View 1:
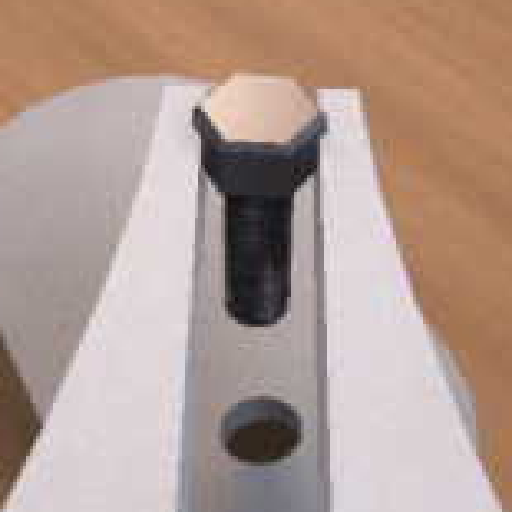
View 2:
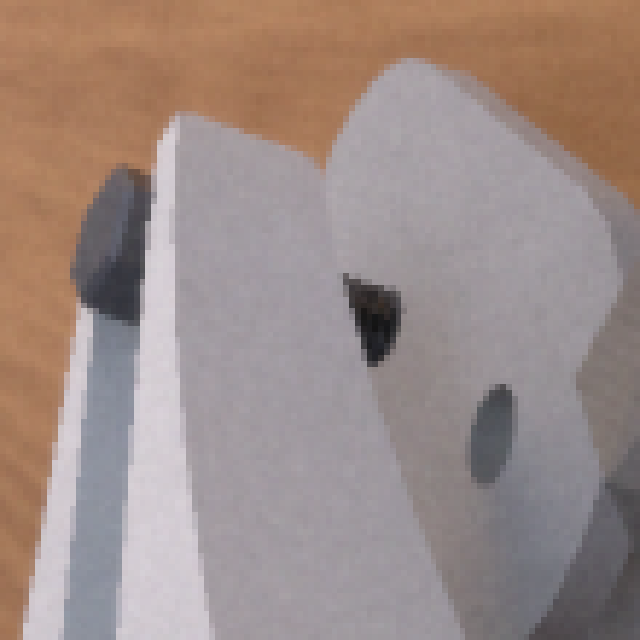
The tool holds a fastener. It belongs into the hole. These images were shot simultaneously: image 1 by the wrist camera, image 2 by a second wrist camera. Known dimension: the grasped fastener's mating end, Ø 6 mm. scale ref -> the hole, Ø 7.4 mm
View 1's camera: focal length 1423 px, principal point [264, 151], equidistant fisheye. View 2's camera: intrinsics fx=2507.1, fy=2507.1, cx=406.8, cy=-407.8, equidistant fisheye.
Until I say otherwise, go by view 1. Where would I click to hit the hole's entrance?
[260, 430]
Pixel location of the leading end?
[256, 304]
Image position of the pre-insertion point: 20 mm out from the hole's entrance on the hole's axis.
[246, 283]
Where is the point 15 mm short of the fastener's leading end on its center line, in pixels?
[258, 179]
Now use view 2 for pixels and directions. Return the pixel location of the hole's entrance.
[492, 435]
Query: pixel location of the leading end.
[385, 329]
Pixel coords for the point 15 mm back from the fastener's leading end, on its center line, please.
[194, 266]
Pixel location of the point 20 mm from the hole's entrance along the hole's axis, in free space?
[224, 379]
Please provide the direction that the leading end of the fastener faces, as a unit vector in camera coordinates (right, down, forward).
[0.88, 0.38, 0.28]
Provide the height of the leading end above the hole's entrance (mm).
7.1
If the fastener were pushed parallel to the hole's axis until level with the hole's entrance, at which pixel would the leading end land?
[474, 348]
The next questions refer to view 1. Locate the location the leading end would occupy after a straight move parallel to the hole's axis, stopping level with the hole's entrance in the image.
[261, 354]
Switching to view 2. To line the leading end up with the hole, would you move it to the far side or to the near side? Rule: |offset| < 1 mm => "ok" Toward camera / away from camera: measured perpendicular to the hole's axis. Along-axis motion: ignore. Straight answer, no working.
Near side
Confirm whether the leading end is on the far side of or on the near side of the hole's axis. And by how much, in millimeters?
6.3 mm to the far side
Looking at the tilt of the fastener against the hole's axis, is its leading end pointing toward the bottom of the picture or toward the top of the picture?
Down
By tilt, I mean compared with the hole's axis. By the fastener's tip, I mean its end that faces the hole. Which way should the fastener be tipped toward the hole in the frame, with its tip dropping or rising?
rising
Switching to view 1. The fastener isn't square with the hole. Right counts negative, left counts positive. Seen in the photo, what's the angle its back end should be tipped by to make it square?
4°
